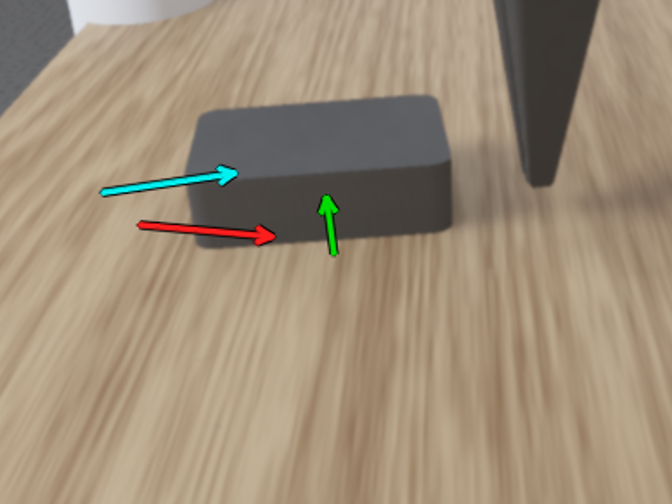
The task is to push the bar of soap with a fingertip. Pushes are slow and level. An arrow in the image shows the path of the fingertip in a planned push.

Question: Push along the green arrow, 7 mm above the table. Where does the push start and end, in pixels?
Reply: From (333, 253) to (326, 197)

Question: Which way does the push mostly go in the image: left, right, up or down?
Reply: up

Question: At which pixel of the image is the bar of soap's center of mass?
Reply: (320, 167)

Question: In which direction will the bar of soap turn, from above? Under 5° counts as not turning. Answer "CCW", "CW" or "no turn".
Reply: no turn
